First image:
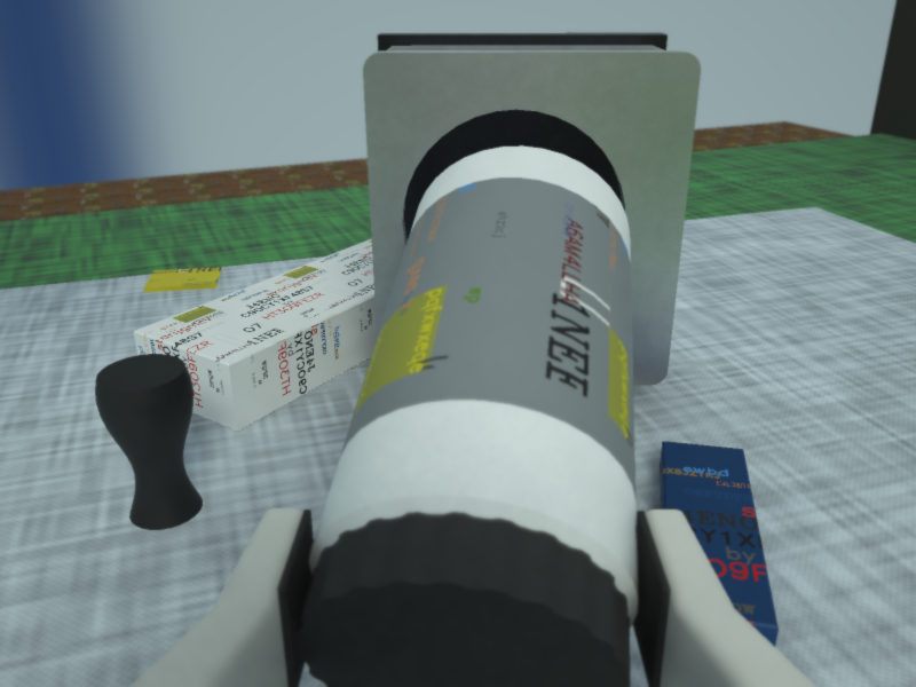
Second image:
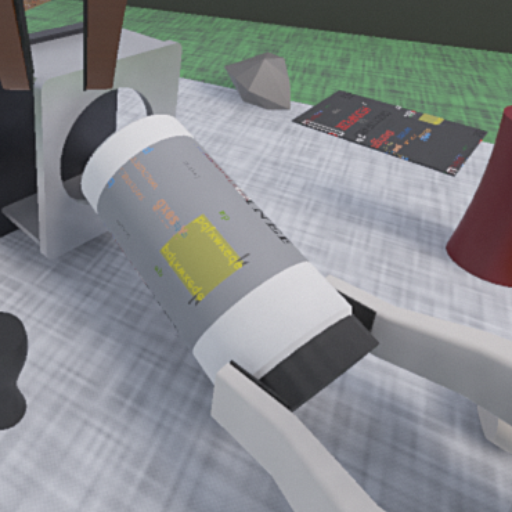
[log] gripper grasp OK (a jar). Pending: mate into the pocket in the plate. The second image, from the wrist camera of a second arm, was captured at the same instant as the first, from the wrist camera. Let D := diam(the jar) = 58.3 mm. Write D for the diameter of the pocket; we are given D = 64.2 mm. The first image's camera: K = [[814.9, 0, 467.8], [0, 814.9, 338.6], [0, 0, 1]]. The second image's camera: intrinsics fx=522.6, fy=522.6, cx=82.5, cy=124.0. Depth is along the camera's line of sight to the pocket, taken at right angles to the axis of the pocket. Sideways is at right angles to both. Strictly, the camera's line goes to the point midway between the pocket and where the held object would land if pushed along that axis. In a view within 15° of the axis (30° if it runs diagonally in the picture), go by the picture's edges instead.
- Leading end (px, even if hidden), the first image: (521, 237)
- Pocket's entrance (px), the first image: (513, 223)
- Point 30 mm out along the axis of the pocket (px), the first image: (518, 257)
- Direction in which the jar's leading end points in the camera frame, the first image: [0.13, -0.68, 0.72]
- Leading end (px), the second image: (130, 157)
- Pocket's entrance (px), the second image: (110, 148)
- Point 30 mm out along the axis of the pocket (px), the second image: (153, 172)
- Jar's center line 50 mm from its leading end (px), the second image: (193, 236)
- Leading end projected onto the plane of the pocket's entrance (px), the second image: (112, 147)
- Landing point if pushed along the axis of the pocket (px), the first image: (518, 224)
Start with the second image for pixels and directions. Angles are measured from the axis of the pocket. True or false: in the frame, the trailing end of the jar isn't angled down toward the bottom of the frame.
False
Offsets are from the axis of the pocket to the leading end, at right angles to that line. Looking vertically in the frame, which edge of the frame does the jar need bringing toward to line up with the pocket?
The bottom edge
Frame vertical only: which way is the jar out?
Toward the top
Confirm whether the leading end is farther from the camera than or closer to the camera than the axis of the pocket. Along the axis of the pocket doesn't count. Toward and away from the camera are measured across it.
Farther
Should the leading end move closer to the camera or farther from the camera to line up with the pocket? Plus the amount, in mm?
Closer, 1.1 mm
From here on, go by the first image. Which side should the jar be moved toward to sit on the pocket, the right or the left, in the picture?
left
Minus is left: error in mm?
1.4 mm
